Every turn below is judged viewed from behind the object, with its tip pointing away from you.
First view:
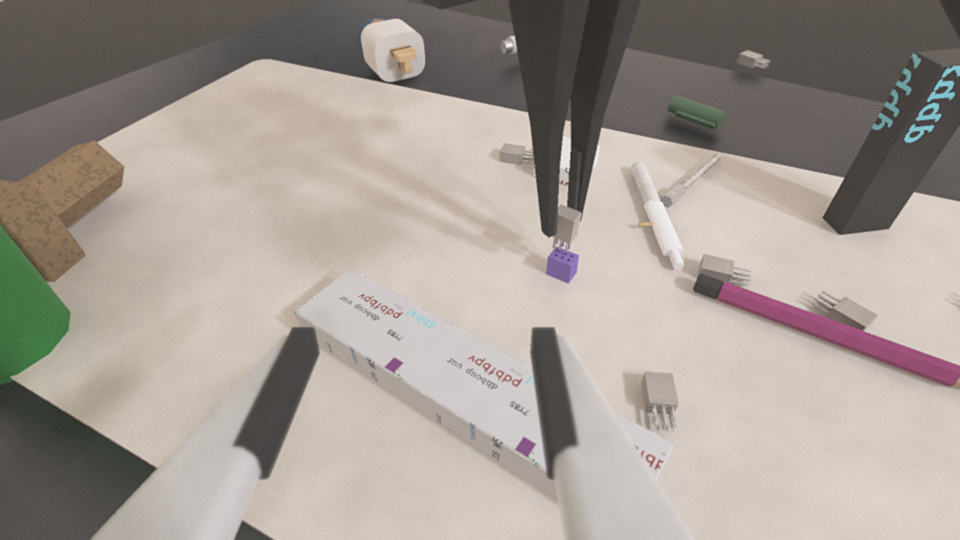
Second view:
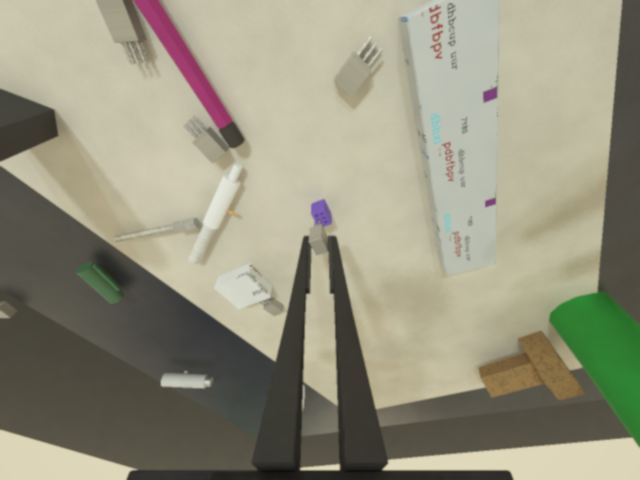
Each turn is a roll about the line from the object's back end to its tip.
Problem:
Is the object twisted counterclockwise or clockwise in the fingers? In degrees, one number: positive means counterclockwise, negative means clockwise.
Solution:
23
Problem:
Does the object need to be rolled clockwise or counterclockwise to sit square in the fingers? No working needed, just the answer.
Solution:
Clockwise
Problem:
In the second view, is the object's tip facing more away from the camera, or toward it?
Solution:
Away
